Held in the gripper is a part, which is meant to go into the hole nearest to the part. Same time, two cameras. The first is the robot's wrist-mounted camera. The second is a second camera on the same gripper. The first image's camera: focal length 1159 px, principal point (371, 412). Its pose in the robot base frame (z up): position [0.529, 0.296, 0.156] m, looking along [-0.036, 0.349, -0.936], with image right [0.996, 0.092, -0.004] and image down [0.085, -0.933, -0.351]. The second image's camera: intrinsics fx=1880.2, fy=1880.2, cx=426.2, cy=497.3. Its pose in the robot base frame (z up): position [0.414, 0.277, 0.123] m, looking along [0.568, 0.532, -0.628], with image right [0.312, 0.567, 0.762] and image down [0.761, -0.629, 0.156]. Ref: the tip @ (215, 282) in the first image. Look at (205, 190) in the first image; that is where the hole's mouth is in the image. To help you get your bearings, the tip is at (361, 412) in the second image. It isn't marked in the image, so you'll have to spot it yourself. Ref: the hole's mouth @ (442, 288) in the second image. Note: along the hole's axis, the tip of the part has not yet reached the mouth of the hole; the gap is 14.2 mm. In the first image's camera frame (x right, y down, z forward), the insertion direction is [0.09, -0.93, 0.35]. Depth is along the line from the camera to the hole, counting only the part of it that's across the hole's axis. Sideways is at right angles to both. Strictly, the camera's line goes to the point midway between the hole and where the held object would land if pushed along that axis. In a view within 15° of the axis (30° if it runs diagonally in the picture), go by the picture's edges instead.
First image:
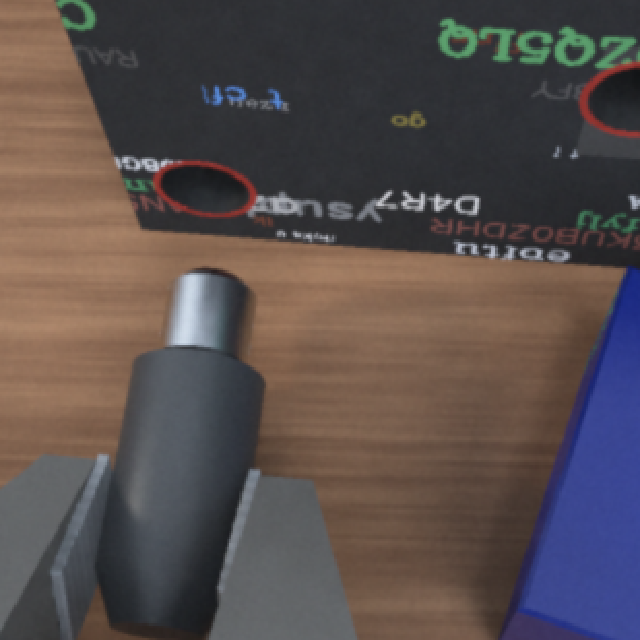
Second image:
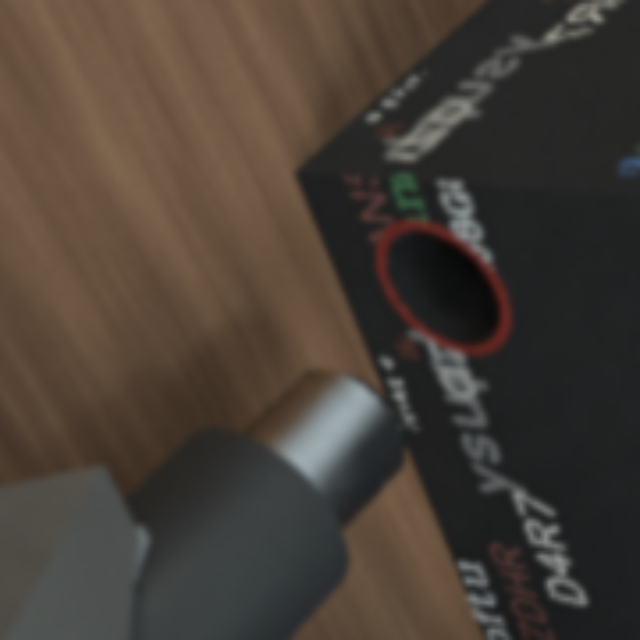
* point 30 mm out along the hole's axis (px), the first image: (173, 385)
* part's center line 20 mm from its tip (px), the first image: (192, 417)
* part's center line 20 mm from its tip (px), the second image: (219, 557)
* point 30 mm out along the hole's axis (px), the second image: (238, 495)
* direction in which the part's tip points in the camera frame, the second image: [0.57, -0.62, 0.54]
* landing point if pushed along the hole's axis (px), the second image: (451, 319)
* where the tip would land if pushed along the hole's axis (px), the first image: (229, 192)

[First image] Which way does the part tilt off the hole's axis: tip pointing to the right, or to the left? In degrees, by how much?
1° right

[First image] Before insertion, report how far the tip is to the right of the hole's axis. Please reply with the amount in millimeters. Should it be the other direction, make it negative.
3.4

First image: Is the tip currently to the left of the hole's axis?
no
